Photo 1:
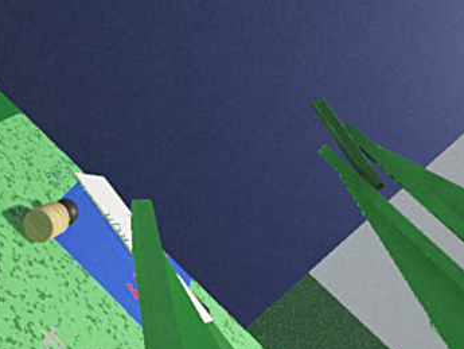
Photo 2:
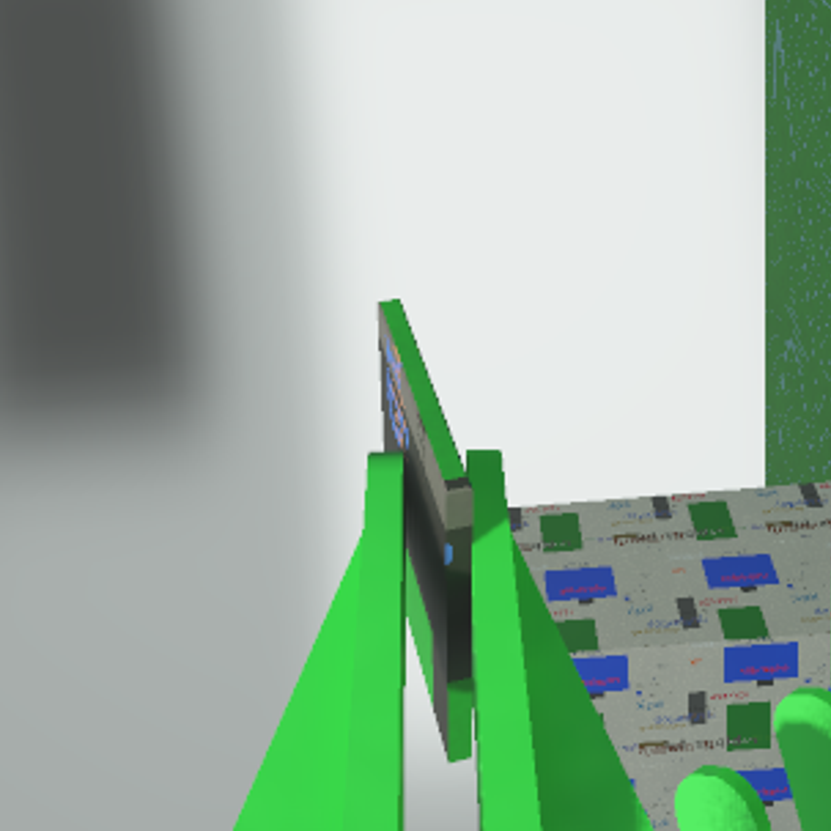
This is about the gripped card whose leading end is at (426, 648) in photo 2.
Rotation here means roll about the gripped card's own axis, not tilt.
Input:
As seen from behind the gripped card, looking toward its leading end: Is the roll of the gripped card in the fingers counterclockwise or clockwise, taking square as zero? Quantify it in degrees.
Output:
counterclockwise, 13°
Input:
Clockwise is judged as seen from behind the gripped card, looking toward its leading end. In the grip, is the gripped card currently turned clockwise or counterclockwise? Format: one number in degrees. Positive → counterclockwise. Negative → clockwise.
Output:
13
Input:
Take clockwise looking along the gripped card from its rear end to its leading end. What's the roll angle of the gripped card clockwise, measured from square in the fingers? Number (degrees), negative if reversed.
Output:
-13
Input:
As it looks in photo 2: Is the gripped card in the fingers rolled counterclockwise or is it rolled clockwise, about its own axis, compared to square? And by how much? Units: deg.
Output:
counterclockwise, 13°
